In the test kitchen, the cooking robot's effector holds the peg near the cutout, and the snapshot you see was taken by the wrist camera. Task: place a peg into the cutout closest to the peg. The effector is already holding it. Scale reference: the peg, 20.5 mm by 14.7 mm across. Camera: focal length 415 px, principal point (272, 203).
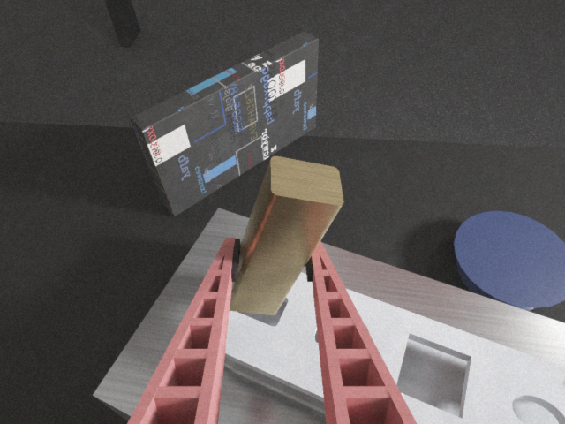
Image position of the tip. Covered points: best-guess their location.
(251, 295)
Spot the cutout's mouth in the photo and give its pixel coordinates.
(261, 304)
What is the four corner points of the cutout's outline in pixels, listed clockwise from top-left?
(248, 282), (289, 298), (276, 328), (233, 310)
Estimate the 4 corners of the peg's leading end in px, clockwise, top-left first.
(227, 276), (276, 282), (276, 315), (225, 310)
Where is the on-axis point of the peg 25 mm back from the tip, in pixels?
(267, 263)
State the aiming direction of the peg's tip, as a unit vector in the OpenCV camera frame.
[-0.25, 0.62, 0.74]
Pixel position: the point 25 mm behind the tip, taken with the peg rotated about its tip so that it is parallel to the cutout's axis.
(245, 263)
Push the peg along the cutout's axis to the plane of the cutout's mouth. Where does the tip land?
(255, 318)
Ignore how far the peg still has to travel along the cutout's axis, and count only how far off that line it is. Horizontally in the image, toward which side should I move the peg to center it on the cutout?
The right.
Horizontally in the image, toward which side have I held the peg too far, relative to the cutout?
The left.
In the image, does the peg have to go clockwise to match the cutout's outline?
Yes.
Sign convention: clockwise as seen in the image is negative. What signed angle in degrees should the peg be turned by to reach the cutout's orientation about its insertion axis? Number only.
-25
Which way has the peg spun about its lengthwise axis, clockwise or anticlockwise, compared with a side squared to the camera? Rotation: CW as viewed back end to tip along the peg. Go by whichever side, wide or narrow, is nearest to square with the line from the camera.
anticlockwise
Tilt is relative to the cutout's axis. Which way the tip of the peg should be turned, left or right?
It should be turned to the right.
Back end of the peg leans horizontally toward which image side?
Right
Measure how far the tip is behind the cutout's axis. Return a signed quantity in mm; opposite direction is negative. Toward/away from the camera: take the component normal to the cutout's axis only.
-6
